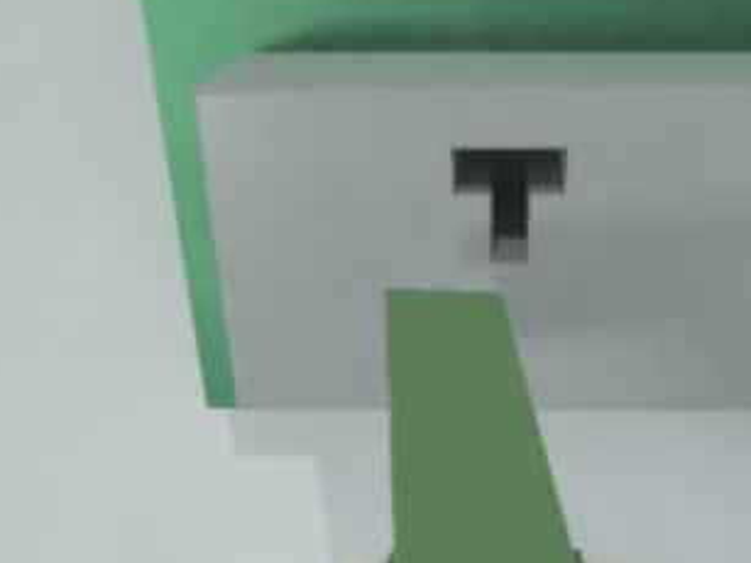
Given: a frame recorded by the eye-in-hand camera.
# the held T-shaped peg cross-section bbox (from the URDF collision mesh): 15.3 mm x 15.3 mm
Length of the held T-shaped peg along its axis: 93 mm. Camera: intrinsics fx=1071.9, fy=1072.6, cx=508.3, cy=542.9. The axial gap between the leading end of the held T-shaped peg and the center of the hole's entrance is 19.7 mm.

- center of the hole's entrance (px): [509, 206]
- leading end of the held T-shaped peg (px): [441, 344]
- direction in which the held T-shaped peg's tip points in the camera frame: [-0.11, -0.56, 0.82]
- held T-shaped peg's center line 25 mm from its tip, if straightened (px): [430, 423]
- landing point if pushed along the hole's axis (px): [448, 296]
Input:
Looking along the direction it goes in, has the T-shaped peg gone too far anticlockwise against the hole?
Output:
No
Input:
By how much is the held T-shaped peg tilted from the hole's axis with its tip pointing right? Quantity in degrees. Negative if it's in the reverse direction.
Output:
-6
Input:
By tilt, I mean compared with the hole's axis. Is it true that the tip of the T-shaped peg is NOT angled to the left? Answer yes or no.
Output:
no
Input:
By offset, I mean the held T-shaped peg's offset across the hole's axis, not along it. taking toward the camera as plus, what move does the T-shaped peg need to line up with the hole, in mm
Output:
+14.2 mm
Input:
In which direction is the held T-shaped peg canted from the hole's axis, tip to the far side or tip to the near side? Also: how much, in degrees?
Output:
2° to the near side
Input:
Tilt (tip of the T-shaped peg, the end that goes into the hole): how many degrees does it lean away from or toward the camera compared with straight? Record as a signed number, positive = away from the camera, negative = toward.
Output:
-2°
